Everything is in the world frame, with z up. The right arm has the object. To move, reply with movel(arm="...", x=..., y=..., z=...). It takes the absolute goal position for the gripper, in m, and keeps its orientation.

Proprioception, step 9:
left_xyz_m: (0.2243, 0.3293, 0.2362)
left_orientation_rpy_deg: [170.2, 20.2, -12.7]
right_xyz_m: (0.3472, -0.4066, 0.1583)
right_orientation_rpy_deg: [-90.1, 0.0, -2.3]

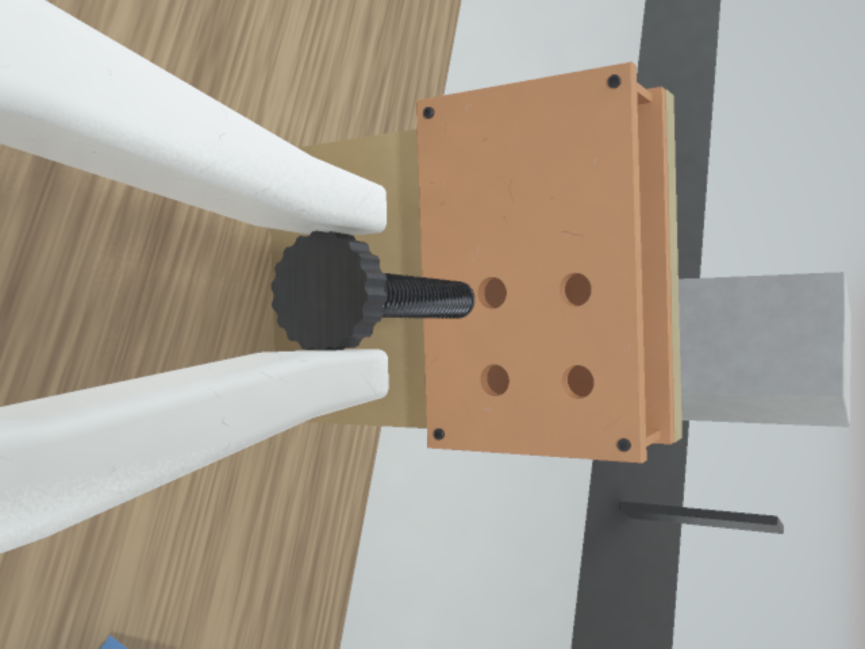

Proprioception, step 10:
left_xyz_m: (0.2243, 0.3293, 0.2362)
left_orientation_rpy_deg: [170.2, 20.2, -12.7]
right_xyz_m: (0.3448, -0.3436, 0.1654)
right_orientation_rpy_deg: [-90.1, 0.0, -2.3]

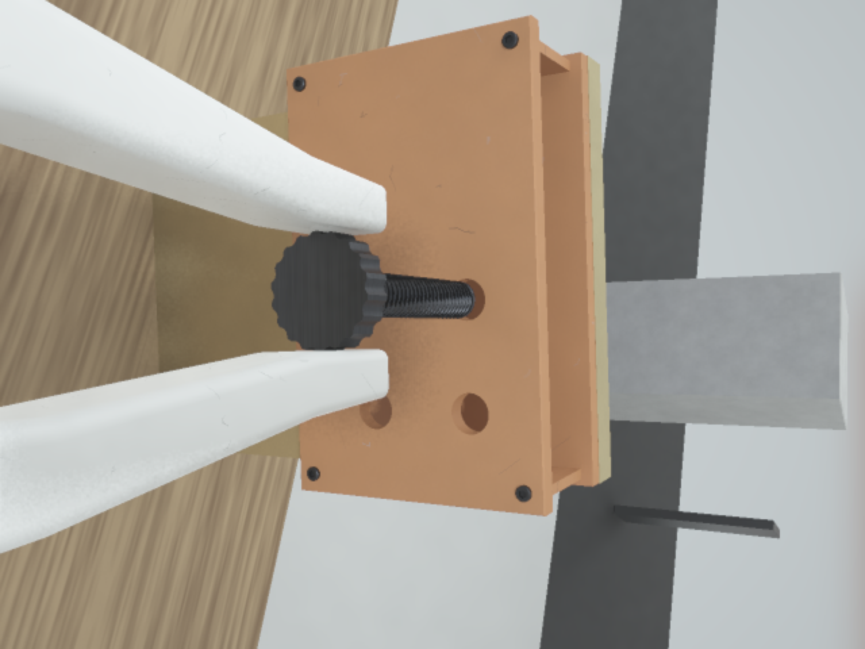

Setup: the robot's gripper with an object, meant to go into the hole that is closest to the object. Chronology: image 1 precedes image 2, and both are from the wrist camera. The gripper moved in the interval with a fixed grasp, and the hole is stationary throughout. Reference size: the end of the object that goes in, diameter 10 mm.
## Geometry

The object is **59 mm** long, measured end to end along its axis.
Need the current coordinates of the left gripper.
(0.2243, 0.3293, 0.2362)
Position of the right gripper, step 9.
(0.3472, -0.4066, 0.1583)
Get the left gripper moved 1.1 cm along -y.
movel(arm="left", x=0.2243, y=0.3183, z=0.2362)
